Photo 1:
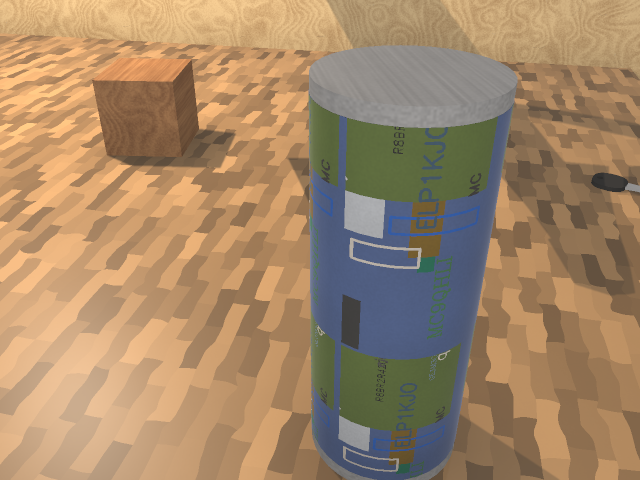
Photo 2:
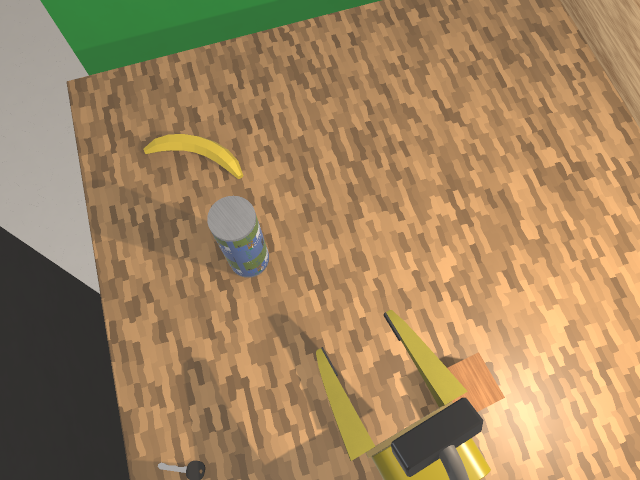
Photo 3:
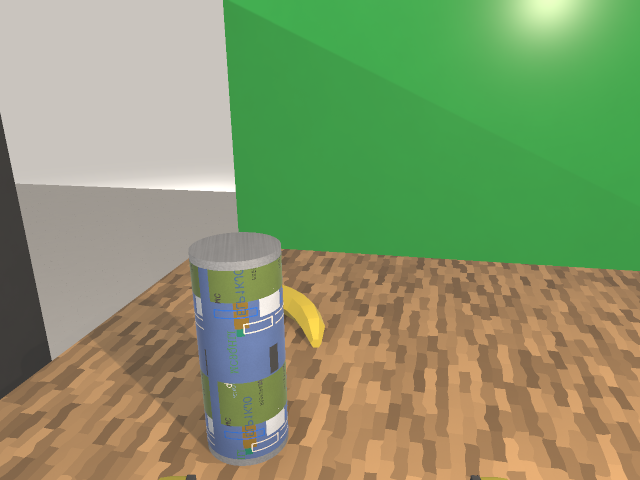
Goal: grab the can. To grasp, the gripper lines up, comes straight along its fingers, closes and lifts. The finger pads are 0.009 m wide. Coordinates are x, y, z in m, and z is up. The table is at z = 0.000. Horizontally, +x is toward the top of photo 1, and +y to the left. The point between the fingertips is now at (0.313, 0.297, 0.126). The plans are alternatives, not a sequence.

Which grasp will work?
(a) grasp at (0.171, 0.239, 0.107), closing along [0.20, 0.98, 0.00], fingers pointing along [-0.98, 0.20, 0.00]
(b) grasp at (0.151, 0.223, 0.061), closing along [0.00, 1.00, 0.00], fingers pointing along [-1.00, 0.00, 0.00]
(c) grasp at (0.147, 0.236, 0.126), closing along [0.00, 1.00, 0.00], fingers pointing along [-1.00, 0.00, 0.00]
(c)

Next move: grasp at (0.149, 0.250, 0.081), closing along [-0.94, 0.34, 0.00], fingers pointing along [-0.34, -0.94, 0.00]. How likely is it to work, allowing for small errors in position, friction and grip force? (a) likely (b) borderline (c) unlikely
b

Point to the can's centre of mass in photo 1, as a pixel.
(394, 282)

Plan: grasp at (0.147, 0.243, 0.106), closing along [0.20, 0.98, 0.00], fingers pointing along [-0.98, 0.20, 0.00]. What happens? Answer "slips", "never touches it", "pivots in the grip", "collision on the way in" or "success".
success

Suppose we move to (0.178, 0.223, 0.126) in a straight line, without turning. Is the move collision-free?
Yes.

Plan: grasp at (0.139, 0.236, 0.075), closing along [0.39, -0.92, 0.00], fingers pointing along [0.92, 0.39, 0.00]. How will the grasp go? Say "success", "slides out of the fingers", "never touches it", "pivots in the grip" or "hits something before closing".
success

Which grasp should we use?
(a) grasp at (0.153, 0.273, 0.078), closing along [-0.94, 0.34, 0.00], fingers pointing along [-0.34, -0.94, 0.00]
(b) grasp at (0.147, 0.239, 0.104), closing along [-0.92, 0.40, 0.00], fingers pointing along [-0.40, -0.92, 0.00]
(b)
